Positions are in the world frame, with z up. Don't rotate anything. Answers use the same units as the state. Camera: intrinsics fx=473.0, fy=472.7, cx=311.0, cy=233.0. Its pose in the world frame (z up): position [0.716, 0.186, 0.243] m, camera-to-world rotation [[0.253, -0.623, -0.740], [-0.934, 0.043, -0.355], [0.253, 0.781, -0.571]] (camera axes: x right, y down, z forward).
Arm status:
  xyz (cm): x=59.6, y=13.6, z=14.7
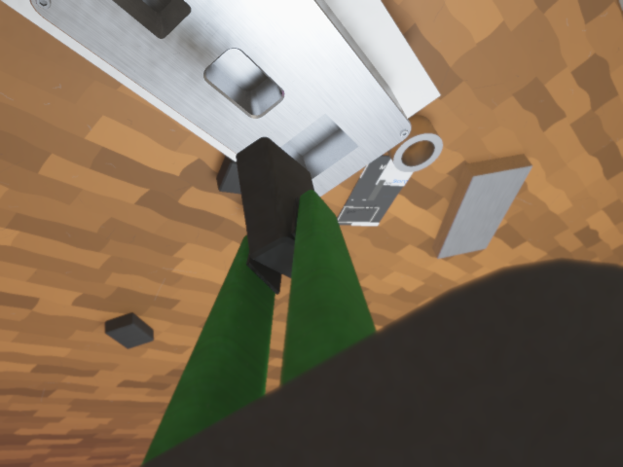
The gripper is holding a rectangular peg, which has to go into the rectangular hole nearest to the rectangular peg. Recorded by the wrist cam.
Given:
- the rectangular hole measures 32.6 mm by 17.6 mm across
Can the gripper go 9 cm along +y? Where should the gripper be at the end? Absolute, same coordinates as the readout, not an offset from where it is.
x=59.6, y=22.6, z=14.7
